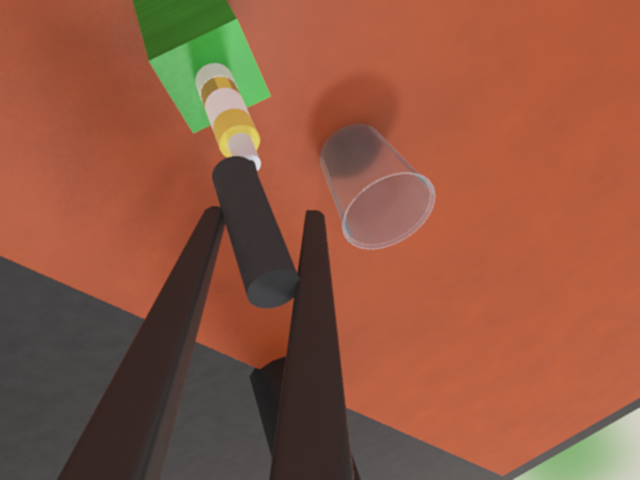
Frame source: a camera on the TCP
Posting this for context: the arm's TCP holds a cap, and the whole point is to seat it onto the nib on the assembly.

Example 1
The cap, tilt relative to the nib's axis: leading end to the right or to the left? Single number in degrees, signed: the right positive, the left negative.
1

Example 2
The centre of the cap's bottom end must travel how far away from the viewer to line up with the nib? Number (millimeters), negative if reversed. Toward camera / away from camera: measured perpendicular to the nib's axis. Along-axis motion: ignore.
15

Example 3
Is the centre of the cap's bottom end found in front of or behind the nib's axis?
In front

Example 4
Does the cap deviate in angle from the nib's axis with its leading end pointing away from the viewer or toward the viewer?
Away

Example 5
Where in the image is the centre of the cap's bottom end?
[233, 174]

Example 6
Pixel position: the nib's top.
[255, 180]

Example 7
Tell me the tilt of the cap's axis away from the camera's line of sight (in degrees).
37

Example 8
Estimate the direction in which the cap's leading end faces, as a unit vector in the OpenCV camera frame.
[-0.31, -0.66, 0.69]

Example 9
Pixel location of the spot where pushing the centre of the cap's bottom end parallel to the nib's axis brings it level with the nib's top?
[225, 151]

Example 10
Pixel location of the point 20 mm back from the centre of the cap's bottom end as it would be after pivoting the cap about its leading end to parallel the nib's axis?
[251, 220]

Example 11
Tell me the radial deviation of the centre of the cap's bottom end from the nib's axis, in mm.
16
